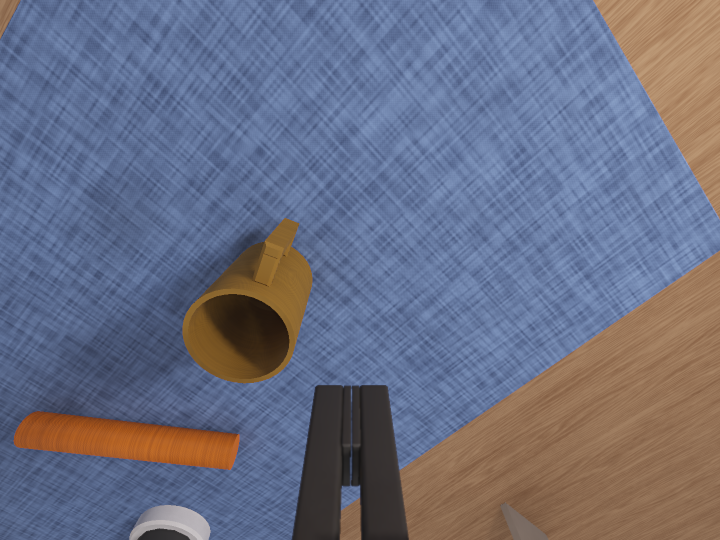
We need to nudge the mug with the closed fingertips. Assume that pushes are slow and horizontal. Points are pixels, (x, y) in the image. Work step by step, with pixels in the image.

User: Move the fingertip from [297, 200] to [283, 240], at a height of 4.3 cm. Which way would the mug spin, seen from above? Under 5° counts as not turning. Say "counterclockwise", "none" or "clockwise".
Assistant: Center of mass: [263, 292]
Looking along the push, its line passes 0.1 cm left of the center of mass.
That leaves almost no lever to turn it.
Answer: none
